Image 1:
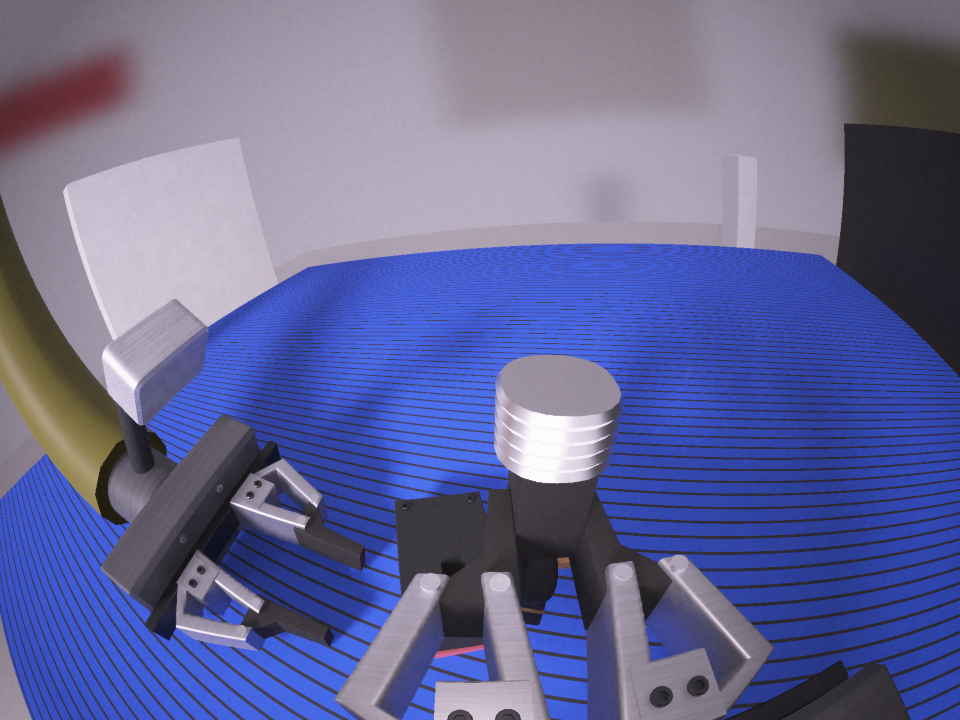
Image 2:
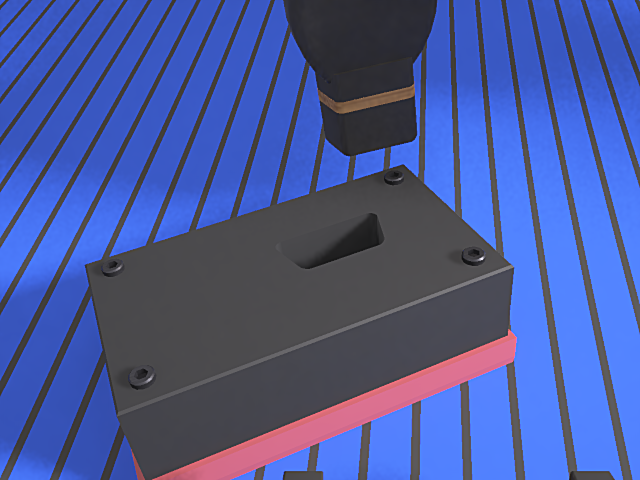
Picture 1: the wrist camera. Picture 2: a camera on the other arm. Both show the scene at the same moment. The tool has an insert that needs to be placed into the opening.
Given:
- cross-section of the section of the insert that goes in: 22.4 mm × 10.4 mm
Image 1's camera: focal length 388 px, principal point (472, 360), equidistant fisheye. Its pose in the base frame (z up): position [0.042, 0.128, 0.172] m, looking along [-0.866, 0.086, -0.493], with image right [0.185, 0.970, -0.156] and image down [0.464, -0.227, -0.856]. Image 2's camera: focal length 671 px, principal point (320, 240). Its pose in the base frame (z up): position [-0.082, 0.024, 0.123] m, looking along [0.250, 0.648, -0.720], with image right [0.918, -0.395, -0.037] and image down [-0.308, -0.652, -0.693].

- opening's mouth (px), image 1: (456, 576)
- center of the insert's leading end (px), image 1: (523, 603)
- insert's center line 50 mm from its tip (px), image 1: (539, 524)
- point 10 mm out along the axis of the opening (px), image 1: (455, 565)
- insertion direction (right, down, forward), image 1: [0.00, 0.88, 0.47]
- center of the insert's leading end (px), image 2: (375, 139)
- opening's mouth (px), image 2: (334, 241)
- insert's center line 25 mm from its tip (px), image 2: (364, 36)
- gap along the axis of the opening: 6.5 mm
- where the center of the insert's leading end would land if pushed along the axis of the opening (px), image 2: (377, 163)
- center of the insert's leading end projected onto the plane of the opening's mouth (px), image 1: (522, 609)
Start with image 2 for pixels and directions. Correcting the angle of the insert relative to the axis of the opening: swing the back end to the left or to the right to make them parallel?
right
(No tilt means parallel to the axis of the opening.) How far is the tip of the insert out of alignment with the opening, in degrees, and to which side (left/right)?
3 degrees, right
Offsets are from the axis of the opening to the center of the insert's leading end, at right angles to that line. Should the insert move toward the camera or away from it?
toward
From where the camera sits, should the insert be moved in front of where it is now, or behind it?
in front
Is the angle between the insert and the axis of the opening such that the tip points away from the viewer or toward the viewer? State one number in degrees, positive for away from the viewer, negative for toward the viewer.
1
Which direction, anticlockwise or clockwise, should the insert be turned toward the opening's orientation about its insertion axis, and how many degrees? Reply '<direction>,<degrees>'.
anticlockwise,11
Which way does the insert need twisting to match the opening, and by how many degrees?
Counterclockwise, 11°
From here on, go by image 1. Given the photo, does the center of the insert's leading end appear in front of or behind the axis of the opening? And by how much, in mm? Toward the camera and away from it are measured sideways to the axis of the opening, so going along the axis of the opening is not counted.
in front, 14.2 mm
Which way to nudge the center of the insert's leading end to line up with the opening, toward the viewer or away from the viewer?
away
